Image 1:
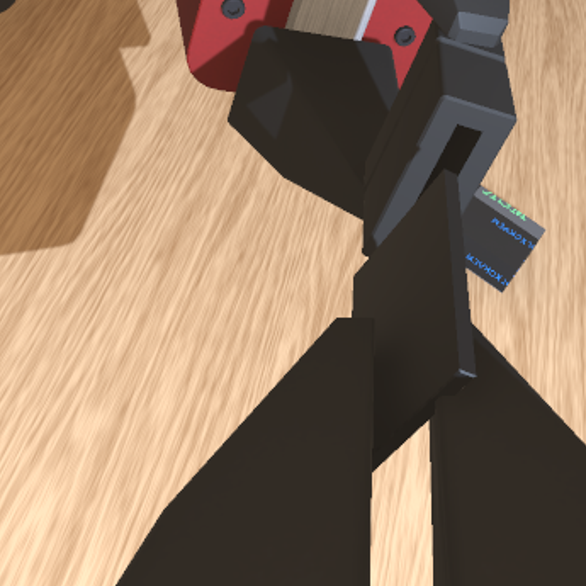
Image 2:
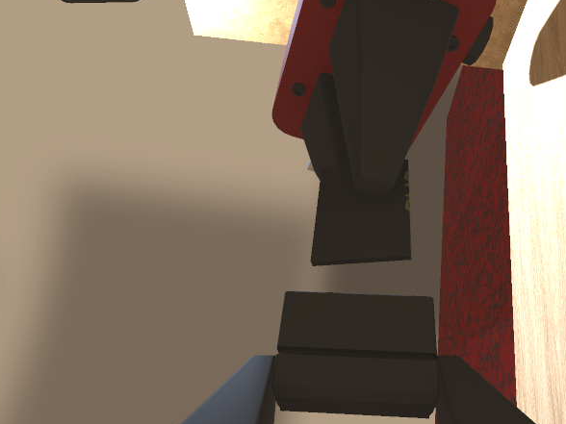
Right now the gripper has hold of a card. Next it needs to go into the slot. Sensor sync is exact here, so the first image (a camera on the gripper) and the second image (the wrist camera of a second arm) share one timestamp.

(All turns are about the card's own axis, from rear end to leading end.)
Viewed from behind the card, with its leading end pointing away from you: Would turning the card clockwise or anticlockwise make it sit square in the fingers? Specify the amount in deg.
Anticlockwise, 30.1 deg
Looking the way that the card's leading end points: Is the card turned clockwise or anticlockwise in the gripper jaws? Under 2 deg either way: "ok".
Clockwise
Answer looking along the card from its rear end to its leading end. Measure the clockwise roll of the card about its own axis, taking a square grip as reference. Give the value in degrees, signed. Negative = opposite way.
+30.1
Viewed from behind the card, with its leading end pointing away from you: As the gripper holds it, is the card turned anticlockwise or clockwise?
Clockwise
